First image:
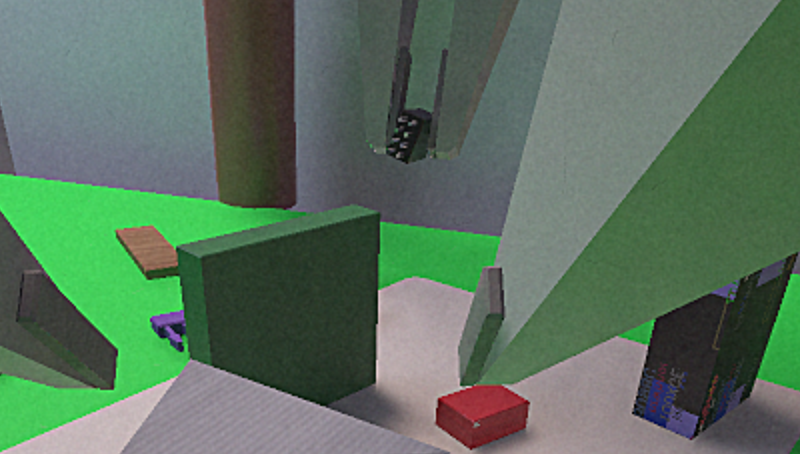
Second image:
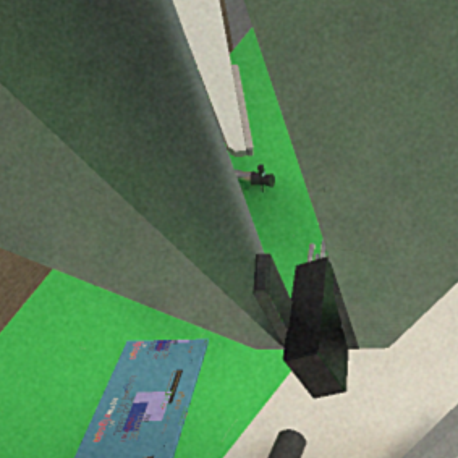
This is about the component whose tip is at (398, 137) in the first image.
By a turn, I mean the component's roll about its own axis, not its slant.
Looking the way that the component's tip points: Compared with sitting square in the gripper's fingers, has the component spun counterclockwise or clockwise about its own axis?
counterclockwise
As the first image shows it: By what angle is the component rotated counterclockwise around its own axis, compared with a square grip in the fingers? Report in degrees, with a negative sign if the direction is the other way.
-19
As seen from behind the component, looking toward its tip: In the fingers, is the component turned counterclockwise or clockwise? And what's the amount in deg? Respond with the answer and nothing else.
counterclockwise, 19 degrees
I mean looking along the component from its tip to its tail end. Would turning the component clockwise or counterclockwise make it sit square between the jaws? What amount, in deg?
counterclockwise, 19 degrees
